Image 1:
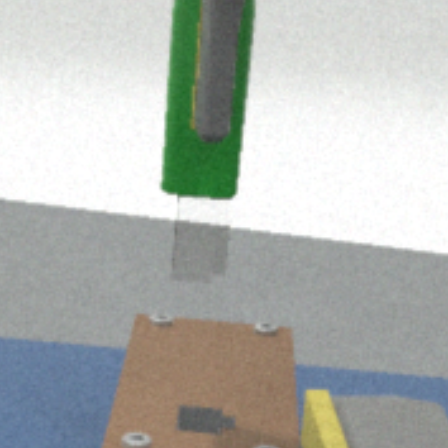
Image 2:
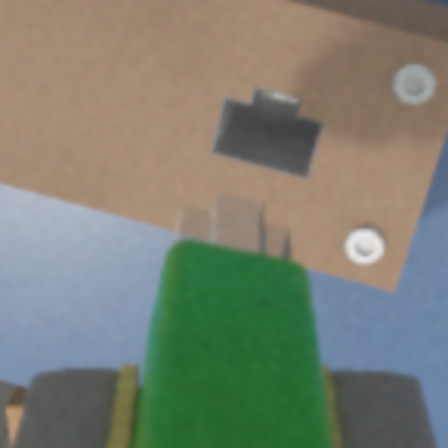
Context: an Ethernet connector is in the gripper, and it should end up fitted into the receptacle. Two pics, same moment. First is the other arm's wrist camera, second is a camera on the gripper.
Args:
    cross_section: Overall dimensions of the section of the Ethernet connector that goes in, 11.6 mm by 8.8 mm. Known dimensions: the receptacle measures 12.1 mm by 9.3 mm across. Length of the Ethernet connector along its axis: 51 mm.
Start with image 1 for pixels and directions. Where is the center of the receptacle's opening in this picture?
[199, 419]

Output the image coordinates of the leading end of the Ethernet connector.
[192, 267]

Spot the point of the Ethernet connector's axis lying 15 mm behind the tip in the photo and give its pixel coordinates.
[199, 184]

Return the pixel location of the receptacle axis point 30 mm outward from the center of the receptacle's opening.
[214, 253]

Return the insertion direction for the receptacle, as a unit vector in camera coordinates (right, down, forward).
[-0.04, 0.95, 0.30]

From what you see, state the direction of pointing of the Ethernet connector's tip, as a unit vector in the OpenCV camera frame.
[-0.02, 0.90, 0.44]

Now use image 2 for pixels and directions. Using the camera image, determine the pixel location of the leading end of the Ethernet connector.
[228, 243]

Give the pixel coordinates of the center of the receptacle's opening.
[266, 138]

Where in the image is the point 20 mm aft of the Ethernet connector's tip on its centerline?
[228, 330]

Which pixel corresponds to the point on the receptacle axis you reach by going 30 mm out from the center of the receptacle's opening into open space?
[231, 223]

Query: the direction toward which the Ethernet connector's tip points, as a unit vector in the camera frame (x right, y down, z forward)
[0.02, -0.45, 0.89]

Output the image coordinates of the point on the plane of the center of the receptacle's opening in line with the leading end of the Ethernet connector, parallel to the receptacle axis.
[259, 164]

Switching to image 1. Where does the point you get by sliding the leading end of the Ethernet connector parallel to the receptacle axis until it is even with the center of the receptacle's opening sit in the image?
[179, 417]

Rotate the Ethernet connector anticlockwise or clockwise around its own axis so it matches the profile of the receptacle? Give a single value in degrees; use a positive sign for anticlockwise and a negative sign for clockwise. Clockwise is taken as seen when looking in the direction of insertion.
-0.3

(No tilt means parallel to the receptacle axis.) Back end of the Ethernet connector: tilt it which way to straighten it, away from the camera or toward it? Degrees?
Away from the camera, 8.6°

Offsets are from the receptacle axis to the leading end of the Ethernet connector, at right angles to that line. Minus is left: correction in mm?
3.5 mm

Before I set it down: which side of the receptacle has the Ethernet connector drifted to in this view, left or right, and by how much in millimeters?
Left, 3.5 millimeters
